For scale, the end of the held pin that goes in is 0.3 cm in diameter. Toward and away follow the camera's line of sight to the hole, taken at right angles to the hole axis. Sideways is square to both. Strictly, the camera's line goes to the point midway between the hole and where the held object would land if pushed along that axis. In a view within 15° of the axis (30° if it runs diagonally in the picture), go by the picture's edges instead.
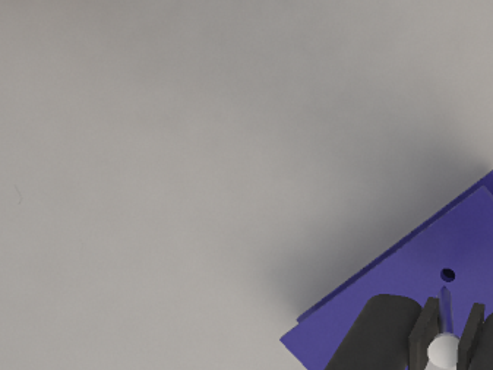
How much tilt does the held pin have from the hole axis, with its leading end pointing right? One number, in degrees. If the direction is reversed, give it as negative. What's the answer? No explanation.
-13
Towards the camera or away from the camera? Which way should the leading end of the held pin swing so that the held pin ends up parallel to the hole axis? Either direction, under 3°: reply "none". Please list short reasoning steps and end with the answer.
Leading end at (444, 286)
20 mm back along its center line: (445, 333)
If it were straight, that would be at (414, 338)
The difference has a component of 16.2 px towards the camera
At about 4.47 px/mm, that's 16.2 / 4.47 = 3.6 mm
Its tail end leans asin(3.6 / 20) = 10° that way, so its leading end points away from the camera
So: towards
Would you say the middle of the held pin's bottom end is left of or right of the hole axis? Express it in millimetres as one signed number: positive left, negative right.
-0.5
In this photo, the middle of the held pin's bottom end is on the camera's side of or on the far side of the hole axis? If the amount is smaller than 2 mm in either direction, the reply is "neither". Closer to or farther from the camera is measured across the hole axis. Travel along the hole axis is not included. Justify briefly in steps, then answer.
Leading end at (444, 286), hole at (447, 275)
Gap along the axis ≈ 3.0 mm
Pushed straight in, it lands at (447, 279)
Its miss has a component of 4.0 px away from the camera
Scale that way ≈ 4.06 px/mm
Offset = 4.0 / 4.06 = 1.0 mm
So: neither
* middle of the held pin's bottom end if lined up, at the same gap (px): (443, 281)
